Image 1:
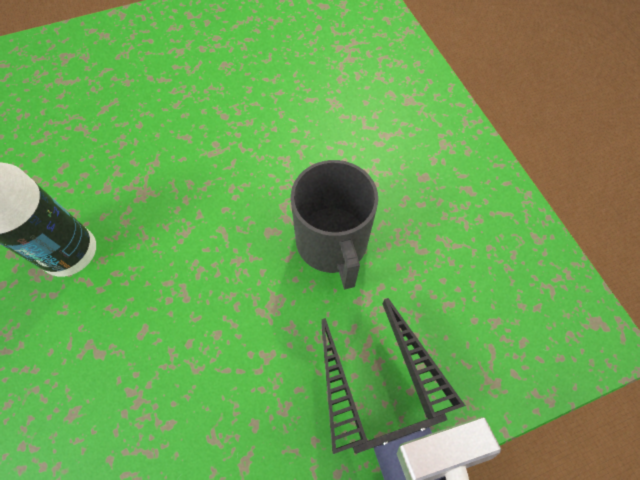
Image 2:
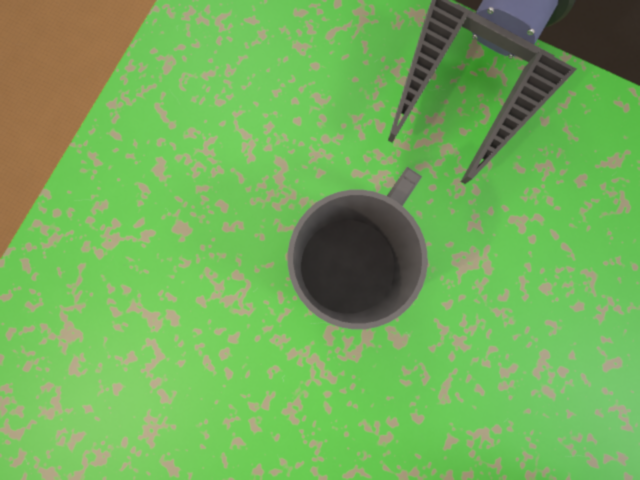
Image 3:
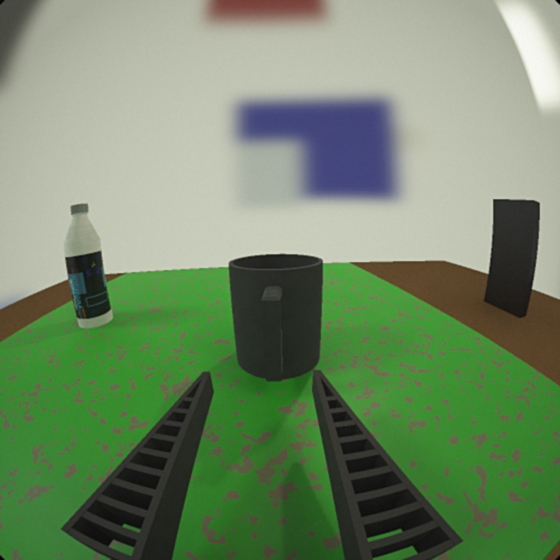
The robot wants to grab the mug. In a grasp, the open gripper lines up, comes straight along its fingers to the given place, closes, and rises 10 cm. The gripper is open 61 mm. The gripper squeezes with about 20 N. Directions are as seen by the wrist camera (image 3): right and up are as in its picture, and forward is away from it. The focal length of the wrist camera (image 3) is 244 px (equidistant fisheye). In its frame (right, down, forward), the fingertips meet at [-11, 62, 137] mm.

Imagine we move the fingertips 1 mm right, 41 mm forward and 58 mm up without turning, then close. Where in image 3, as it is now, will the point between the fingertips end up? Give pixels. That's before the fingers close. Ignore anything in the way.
[266, 284]

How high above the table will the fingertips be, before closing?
88 mm

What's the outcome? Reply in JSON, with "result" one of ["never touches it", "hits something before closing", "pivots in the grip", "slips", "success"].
{"result": "success"}

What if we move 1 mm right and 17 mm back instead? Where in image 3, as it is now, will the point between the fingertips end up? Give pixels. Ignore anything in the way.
[261, 395]

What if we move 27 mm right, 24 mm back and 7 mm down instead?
[311, 411]
